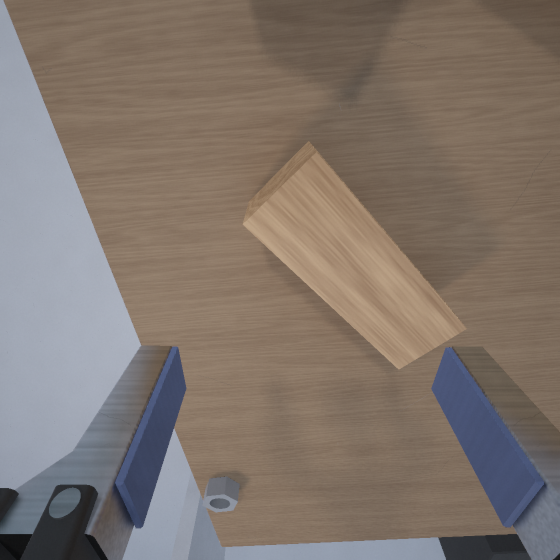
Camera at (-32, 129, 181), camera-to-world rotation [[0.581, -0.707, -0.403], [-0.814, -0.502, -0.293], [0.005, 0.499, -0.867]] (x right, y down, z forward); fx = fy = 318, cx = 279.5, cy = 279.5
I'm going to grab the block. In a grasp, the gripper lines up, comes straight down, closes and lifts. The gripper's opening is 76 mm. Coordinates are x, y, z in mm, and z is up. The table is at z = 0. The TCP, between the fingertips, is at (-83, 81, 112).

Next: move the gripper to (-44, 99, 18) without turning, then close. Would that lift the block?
No.

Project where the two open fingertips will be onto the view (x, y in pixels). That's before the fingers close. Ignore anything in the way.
(235, 161) and (391, 162)
